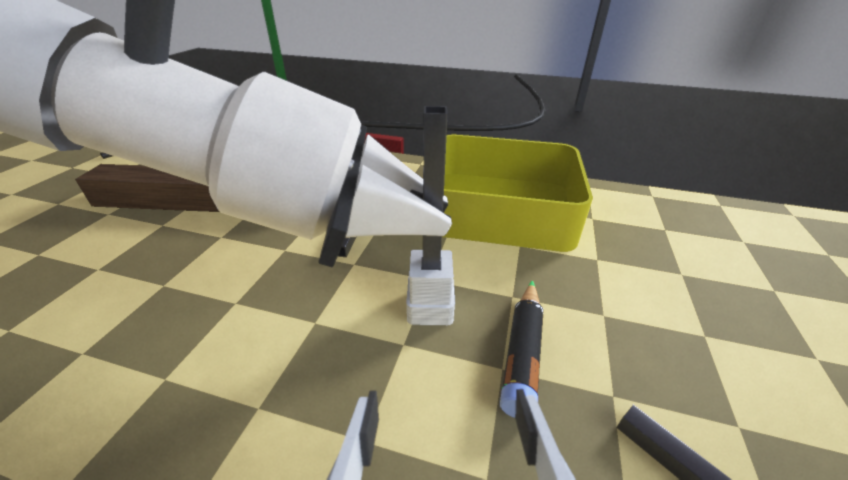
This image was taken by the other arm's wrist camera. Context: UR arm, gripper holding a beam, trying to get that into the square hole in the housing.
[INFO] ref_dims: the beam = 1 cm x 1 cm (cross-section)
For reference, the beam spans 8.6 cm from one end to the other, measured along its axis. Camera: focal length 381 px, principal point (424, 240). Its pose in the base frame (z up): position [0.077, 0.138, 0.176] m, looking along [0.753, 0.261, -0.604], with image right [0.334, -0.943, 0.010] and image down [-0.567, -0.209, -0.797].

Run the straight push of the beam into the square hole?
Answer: Yes. It's lined up and straight, so slide it straight in.

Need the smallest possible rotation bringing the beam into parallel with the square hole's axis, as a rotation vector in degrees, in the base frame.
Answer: [0, 0, 0]

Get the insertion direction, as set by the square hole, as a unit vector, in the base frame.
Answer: [0.00, 0.00, -1.00]
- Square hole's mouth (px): (431, 263)
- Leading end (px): (431, 263)
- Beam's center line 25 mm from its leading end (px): (432, 226)
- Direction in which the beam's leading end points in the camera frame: [-0.01, 0.80, 0.60]

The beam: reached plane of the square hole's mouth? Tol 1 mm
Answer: Yes
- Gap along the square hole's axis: 0.2 mm
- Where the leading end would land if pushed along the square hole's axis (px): (431, 263)
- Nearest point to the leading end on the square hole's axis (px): (431, 263)
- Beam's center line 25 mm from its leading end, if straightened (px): (432, 226)
